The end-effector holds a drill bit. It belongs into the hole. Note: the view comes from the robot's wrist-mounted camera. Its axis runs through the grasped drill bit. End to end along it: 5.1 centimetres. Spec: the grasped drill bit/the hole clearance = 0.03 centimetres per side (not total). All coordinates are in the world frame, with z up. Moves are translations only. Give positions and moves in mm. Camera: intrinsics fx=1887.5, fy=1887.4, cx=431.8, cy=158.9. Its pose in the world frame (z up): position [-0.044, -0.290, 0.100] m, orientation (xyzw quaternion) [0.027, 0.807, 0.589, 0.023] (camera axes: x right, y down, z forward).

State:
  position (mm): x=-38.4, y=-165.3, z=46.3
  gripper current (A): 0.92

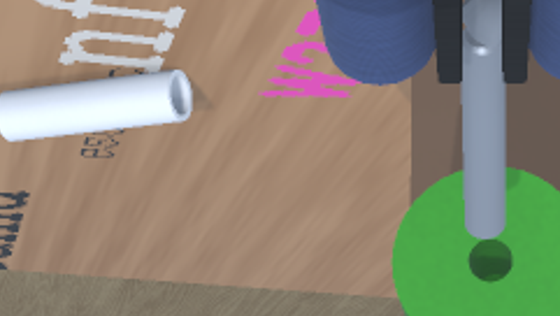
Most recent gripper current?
0.92 A
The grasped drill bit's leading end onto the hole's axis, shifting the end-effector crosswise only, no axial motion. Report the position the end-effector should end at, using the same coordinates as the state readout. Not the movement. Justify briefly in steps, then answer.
Now at x=-38.4, y=-165.3, z=46.3
Move by x=0.0, y=0.0, z=-0.1
x: -38.4 + 0.0 = -38.4
y: -165.3 + 0.0 = -165.3
z: 46.3 - 0.1 = 46.2
So: x=-38.4, y=-165.3, z=46.2
